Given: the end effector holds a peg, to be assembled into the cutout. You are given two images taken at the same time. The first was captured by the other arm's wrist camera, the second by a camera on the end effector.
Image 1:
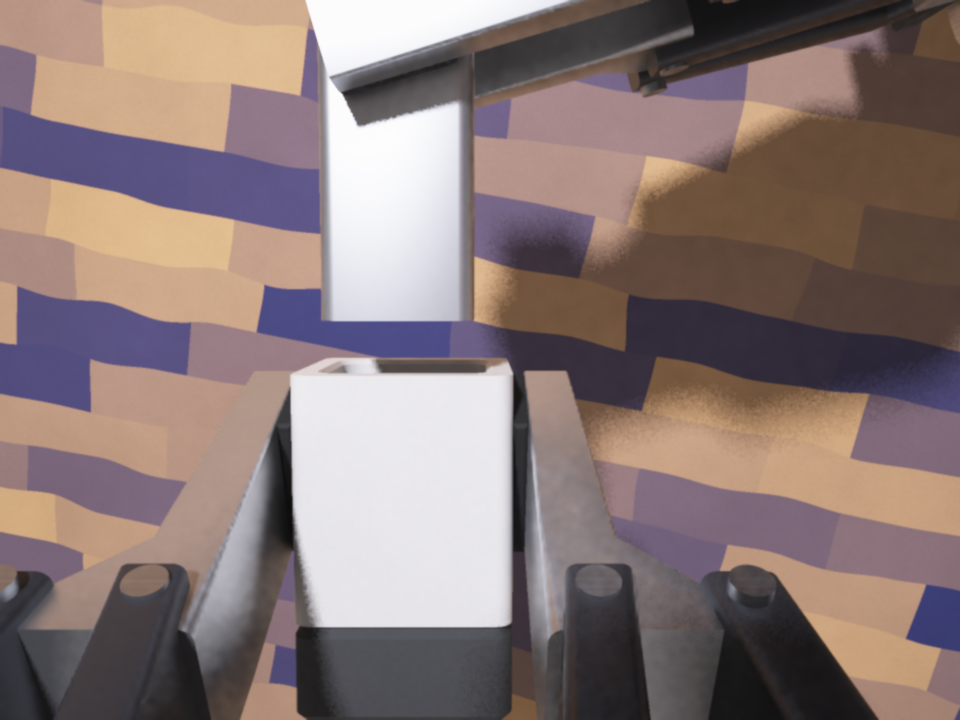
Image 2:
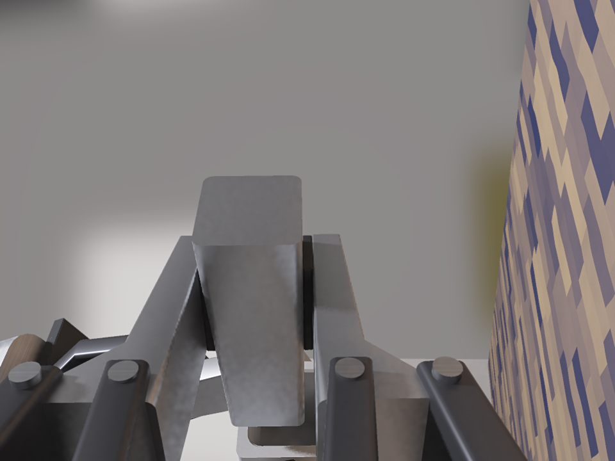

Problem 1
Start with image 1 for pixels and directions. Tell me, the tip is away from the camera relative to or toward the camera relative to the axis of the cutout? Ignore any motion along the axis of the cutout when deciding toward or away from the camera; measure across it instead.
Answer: toward
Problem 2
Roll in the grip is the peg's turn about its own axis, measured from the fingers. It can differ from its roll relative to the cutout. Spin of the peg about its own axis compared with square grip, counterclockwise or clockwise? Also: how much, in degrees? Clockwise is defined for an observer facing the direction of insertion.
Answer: 0°
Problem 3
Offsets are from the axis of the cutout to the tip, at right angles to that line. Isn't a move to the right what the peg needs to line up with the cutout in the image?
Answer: Yes
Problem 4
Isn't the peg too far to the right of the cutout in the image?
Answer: No
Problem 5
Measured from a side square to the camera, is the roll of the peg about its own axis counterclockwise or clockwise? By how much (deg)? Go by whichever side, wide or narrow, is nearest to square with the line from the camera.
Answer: clockwise, 5°
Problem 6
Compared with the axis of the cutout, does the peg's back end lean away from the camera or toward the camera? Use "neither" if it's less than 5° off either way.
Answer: neither
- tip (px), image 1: (403, 318)
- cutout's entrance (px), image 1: (409, 365)
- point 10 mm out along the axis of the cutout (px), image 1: (409, 299)
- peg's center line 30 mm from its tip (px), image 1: (401, 103)
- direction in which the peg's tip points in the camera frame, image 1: [0.00, 1.00, 0.08]
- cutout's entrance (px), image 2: (291, 406)
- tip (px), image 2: (269, 392)
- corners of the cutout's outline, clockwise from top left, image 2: (254, 371), (328, 370), (332, 444), (249, 445)
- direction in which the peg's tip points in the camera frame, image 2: [0.00, 0.72, 0.69]
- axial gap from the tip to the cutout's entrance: 7.3 mm
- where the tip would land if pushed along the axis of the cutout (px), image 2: (270, 405)
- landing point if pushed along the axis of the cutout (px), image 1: (403, 369)
